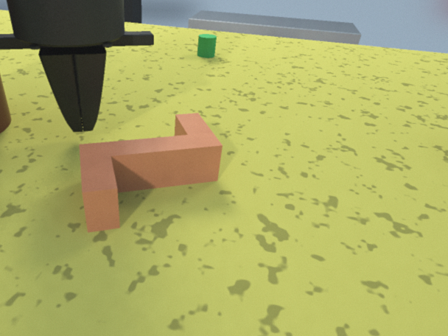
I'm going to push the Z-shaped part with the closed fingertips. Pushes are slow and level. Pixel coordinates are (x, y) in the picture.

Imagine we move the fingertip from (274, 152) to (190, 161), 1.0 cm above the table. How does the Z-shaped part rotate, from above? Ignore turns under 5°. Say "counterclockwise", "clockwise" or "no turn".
no turn
